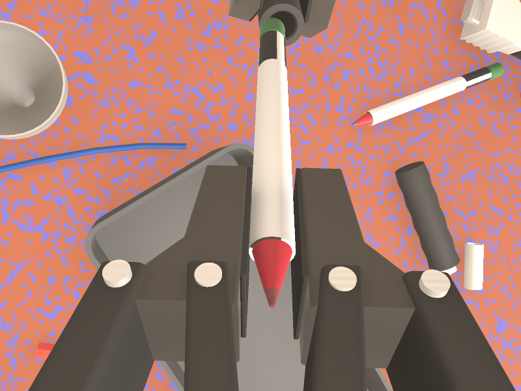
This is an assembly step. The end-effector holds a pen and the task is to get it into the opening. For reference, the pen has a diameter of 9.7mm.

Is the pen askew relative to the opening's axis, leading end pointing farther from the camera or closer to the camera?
Farther
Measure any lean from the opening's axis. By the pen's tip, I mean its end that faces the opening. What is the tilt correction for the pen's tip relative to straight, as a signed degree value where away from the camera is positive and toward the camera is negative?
-4°
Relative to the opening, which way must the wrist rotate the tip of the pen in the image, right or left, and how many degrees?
Left, 3 degrees
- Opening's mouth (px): [281, 26]
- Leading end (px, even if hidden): [272, 29]
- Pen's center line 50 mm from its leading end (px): [272, 96]
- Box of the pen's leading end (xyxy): [262, 19, 282, 38]
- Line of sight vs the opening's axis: 26 deg
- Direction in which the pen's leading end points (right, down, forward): [0.03, -0.68, 0.73]
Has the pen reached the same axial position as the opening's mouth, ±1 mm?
Yes
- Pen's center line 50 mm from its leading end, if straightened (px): [283, 103]
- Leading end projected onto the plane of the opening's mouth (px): [272, 28]
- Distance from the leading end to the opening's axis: 3.8 mm
